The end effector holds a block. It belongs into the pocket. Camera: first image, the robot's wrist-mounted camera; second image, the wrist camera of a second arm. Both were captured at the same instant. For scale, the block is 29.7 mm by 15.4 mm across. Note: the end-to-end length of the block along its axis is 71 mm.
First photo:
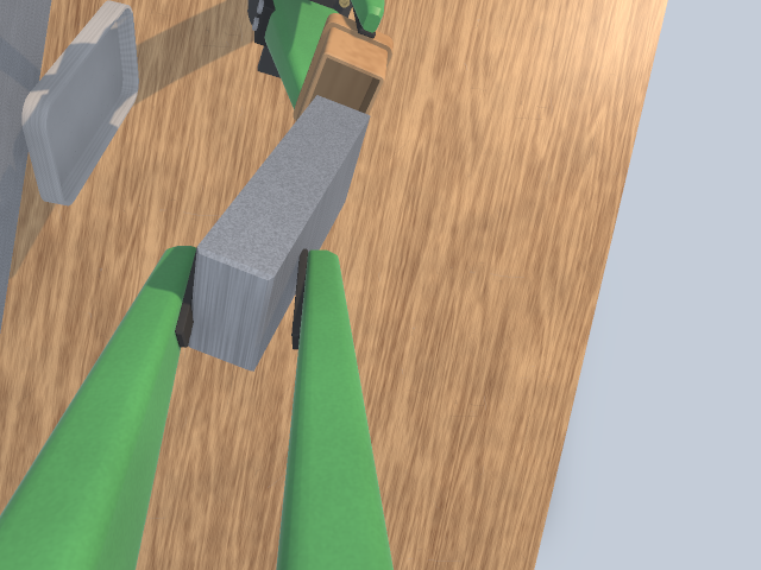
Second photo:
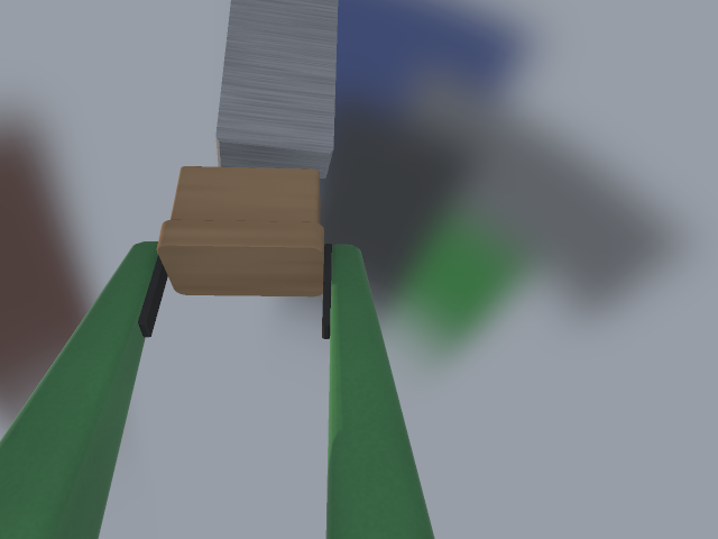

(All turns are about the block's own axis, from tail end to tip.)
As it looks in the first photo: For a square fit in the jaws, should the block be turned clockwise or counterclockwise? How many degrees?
13 deg counterclockwise

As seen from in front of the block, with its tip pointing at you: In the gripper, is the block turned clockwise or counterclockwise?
Counterclockwise

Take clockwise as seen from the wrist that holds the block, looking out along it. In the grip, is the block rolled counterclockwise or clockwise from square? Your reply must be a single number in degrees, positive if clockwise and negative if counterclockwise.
13
